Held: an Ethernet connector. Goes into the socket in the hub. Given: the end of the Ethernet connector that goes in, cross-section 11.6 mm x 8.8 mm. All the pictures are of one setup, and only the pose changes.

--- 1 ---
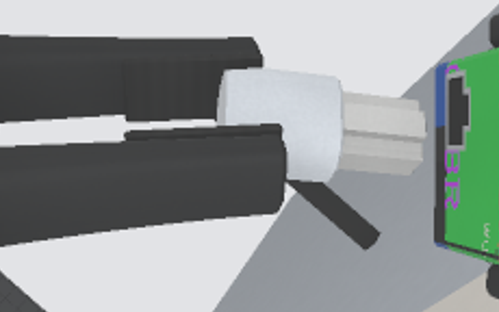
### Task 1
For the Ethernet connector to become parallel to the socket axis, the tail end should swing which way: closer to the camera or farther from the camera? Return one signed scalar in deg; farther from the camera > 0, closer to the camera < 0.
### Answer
0
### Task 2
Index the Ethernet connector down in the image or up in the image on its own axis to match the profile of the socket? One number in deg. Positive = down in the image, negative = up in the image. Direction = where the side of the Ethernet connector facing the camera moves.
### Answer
24
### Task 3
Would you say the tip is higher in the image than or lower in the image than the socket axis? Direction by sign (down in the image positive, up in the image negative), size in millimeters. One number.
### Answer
5.0
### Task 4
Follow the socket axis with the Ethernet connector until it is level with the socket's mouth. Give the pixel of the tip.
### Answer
(455, 138)
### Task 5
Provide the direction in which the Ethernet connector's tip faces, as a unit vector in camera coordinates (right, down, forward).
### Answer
[0.98, 0.09, 0.18]
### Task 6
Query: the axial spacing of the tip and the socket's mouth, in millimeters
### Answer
7.7 mm

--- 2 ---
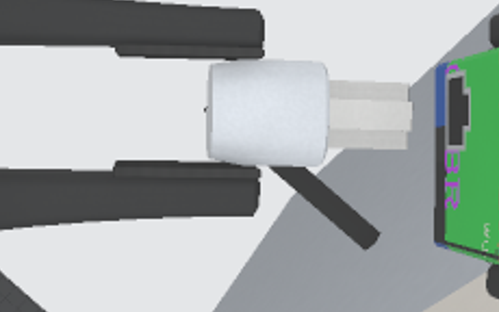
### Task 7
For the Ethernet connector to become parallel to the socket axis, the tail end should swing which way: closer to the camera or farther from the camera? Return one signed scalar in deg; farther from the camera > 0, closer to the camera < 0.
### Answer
-1
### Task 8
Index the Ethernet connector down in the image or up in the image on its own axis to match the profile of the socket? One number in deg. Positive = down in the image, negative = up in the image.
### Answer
-2
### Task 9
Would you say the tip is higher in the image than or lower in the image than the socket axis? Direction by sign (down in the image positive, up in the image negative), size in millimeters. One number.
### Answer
1.2
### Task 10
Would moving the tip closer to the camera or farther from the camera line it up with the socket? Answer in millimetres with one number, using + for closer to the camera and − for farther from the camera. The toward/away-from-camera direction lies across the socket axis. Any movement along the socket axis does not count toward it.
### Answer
2.2
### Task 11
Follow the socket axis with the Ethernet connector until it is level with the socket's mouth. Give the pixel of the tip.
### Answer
(451, 117)
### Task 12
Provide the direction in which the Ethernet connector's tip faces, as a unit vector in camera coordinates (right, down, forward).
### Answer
[0.99, 0.02, 0.16]
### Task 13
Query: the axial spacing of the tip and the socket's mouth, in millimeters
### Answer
9.3 mm

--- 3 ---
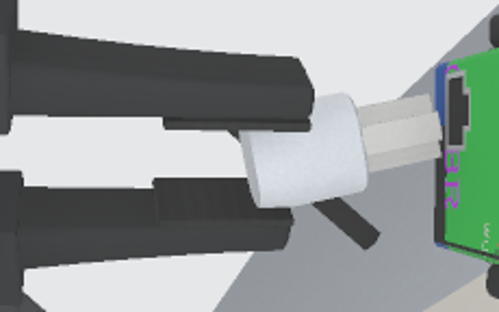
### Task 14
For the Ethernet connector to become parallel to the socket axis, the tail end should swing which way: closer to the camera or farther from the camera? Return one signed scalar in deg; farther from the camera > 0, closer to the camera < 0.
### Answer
1
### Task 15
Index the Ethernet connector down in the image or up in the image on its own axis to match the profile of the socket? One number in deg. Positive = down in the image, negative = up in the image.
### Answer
-1
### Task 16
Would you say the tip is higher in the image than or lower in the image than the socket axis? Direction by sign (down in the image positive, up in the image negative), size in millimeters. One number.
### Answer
2.7
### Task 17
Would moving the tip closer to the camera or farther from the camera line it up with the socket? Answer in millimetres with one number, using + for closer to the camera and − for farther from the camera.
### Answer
5.9
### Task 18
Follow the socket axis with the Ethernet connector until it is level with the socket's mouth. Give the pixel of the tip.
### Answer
(443, 125)
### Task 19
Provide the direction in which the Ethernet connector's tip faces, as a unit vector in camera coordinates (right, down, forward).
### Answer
[0.97, -0.20, 0.17]
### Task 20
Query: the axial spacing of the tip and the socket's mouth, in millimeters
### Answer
2.6 mm

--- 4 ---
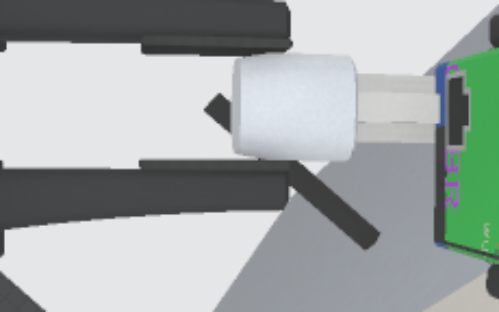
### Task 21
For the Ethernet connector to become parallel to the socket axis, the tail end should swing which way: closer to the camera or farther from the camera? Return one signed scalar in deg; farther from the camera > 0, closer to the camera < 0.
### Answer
0
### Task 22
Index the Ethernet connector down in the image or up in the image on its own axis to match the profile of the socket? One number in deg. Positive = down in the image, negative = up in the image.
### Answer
0
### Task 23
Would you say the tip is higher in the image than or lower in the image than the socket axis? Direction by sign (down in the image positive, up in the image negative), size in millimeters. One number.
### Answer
0.0
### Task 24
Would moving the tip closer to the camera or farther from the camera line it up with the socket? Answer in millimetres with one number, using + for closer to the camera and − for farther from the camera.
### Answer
0.0
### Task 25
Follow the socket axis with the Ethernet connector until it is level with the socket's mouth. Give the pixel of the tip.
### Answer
(455, 111)
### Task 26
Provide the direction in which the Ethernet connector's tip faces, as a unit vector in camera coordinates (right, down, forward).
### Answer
[0.99, 0.01, 0.17]
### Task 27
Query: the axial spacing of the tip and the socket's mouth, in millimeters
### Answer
5.1 mm

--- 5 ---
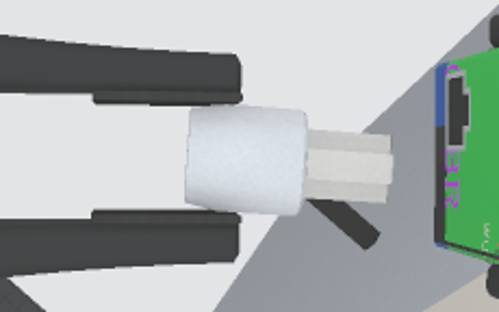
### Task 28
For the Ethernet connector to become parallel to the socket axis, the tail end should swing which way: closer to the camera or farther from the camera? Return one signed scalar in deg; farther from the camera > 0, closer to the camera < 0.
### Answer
-3
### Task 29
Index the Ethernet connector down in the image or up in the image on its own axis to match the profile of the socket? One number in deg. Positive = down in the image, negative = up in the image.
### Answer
0
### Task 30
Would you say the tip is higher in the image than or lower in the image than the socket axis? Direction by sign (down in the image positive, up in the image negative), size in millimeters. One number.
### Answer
10.4
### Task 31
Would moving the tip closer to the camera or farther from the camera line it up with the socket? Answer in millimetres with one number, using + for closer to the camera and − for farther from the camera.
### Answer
0.4
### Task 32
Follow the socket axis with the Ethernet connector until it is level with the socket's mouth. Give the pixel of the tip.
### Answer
(454, 169)
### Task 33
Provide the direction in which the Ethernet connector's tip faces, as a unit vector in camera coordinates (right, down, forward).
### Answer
[0.99, 0.07, 0.12]
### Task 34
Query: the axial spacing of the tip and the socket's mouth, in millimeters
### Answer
13.1 mm

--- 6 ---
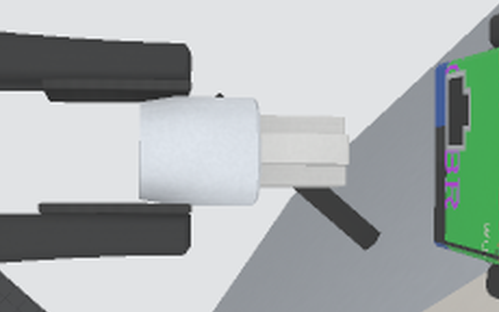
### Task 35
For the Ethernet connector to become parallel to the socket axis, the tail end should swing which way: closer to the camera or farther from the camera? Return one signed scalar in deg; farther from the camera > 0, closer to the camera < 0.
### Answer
0
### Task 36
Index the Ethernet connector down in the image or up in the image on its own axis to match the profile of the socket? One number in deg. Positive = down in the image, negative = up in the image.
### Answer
6
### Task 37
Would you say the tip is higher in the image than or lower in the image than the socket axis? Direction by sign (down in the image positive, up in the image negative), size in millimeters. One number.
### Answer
7.7
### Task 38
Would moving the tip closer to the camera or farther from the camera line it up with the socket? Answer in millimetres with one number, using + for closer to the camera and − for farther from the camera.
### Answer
0.3
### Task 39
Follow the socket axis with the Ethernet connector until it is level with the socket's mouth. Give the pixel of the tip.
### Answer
(454, 154)
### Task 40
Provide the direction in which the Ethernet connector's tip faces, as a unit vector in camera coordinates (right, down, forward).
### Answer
[0.99, 0.01, 0.17]
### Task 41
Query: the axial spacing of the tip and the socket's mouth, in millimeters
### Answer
21.1 mm

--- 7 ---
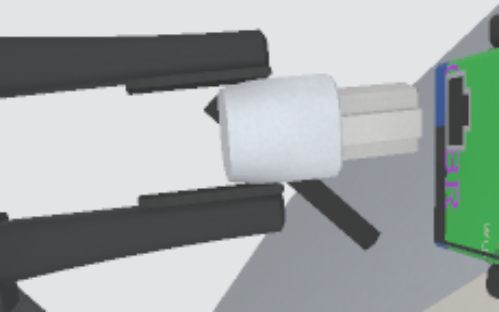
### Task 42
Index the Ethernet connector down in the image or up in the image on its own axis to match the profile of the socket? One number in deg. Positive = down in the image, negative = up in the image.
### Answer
-15
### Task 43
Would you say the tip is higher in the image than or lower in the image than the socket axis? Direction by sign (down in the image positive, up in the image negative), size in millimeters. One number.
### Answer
1.2
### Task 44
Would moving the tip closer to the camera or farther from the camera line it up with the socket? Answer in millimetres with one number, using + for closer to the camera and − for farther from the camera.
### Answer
4.5
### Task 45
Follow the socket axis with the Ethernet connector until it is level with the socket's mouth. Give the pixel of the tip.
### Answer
(446, 117)
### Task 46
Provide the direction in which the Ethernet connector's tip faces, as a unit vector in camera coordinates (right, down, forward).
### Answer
[0.98, -0.11, 0.17]
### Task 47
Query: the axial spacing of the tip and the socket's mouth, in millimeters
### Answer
6.7 mm

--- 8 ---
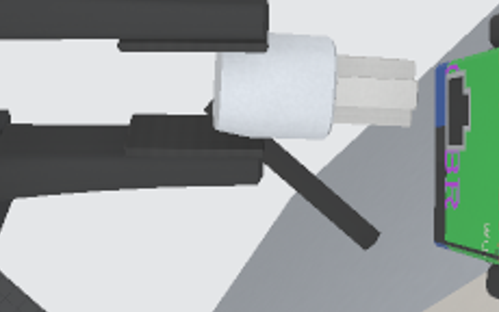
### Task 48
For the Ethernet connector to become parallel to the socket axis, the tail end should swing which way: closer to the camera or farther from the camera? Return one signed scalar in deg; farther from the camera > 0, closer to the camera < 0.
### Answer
0
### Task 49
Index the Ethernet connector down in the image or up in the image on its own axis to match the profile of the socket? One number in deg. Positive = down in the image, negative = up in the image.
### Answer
-9
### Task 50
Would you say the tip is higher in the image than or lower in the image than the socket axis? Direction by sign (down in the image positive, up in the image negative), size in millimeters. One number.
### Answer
-3.1
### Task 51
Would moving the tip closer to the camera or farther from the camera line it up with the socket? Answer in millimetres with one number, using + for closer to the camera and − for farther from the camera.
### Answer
3.8
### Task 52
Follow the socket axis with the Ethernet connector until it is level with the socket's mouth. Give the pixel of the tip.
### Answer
(448, 93)
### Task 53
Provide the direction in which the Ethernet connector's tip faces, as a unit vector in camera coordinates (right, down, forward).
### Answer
[0.99, 0.03, 0.17]
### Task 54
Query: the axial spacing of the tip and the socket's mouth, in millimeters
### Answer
7.9 mm
